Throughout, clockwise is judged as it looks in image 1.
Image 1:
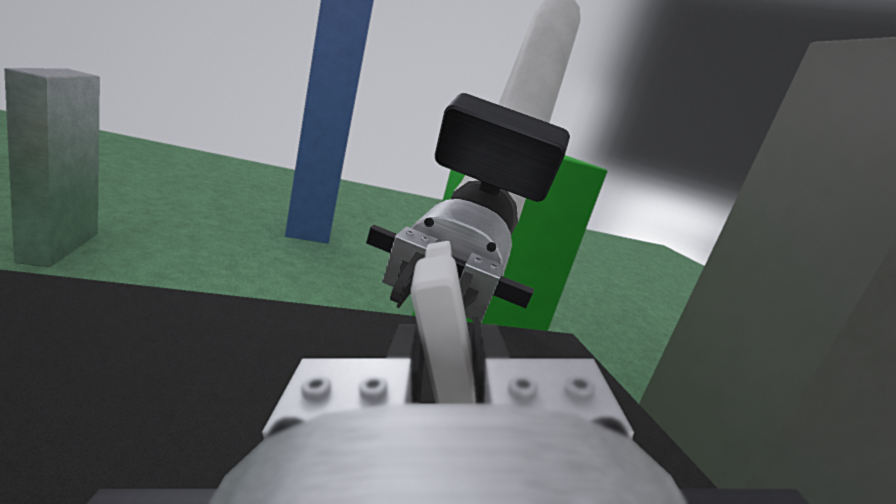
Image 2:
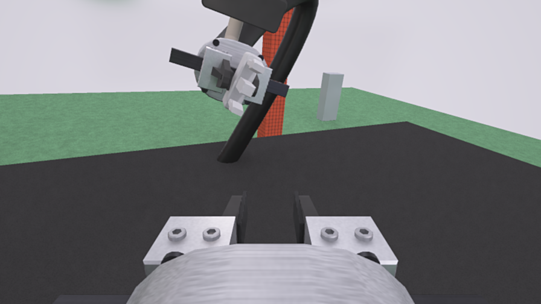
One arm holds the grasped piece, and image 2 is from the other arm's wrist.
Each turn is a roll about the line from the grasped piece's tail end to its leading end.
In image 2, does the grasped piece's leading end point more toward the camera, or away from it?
Toward
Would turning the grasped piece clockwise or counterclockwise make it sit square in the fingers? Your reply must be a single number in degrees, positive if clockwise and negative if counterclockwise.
10
